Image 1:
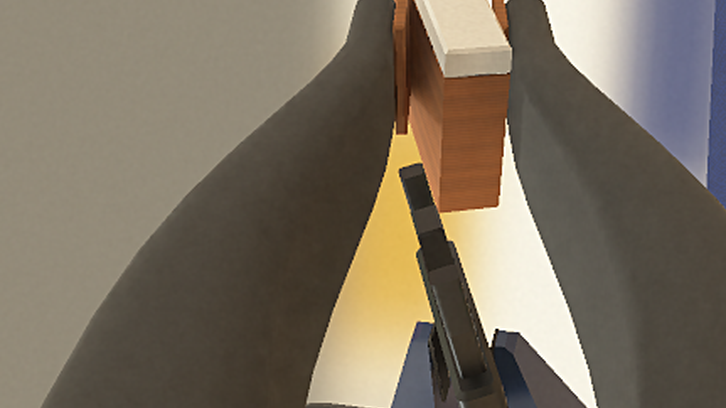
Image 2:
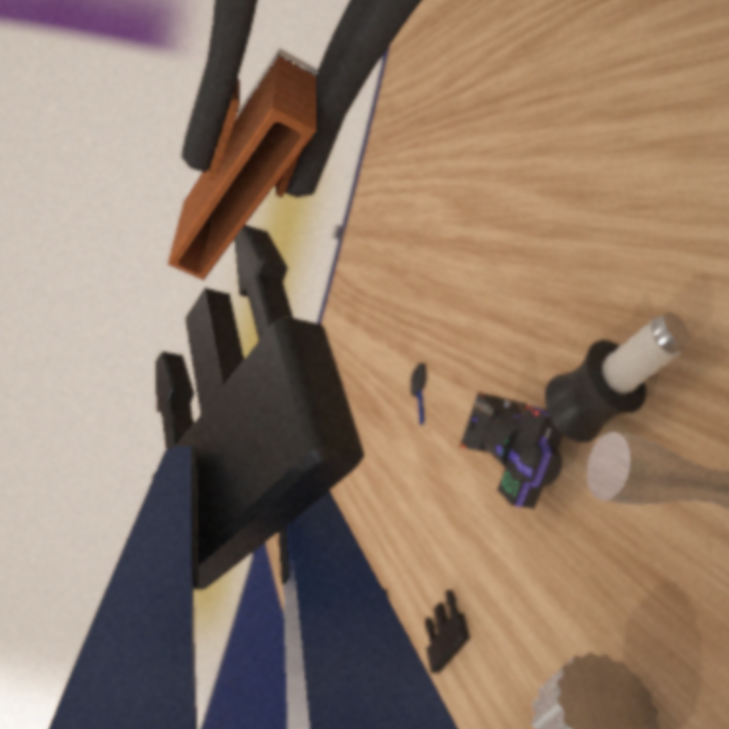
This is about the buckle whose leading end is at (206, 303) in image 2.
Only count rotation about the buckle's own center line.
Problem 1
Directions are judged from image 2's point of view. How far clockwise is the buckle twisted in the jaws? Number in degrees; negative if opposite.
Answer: 26

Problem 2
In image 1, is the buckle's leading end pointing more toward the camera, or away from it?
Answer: Toward
